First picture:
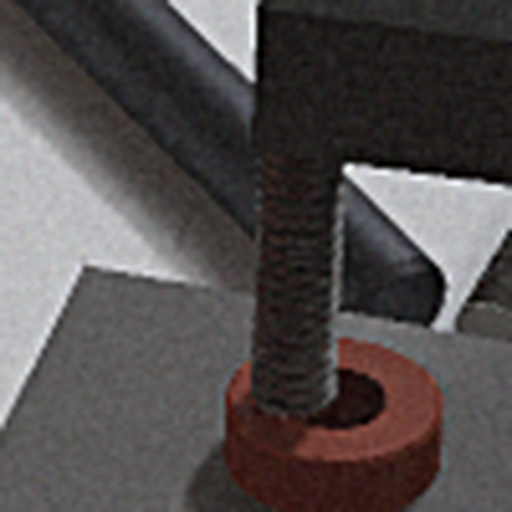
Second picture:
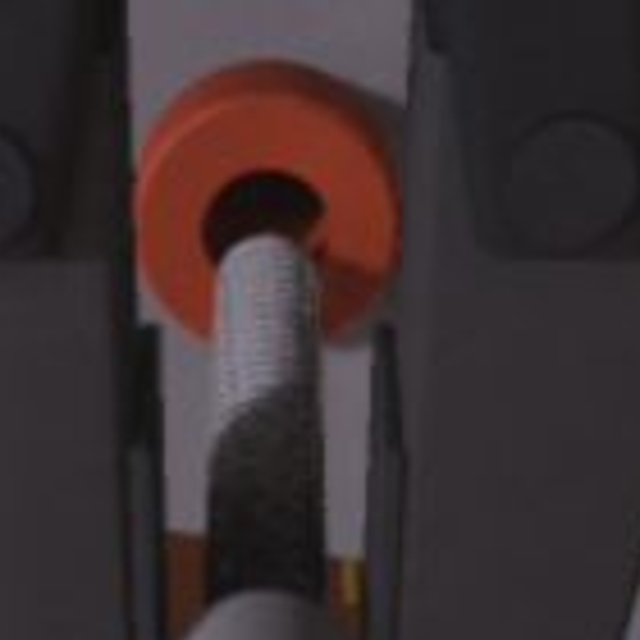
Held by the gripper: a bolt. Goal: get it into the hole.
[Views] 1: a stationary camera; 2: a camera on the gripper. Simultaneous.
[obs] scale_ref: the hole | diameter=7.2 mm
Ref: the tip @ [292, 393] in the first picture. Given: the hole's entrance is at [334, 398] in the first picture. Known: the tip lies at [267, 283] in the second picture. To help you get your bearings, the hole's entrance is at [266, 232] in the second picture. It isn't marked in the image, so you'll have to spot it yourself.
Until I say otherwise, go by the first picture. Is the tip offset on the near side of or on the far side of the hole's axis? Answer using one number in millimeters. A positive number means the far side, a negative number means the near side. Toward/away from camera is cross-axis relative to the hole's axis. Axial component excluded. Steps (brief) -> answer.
The first picture: tip at [292, 393], hole at [334, 398]
The second picture: tip at [267, 283], hole at [266, 232]
Let g be the gap along the axis, d the offset away from the first picture's camera, and s the offset to the right in the first picture
s ≈ -2.9 mm
In the first picture it looks 0.2 mm out along the axis: 0.8 g + 0.59 d = 0.2
In the second picture it looks 0.1 mm across the axis (right is positive): -1.0 d - 0.05 s = 0.1
Solving: g = 0.2 mm, d = 0.0 mm
=> 0.0
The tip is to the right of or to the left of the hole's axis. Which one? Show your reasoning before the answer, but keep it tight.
Tip at [292, 393], hole at [334, 398]
Gap along the axis ≈ 0.1 mm
Pushed straight in, it lands at [292, 395]
Its miss has a component of 42.5 px left
Scale that way ≈ 14.58 px/mm
Offset = 42.5 / 14.58 = 2.9 mm
=> left
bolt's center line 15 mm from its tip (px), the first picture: [300, 214]
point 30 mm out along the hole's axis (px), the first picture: [352, 32]
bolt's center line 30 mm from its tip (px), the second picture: [265, 578]
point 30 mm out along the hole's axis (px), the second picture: [263, 522]
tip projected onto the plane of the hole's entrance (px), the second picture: [267, 282]
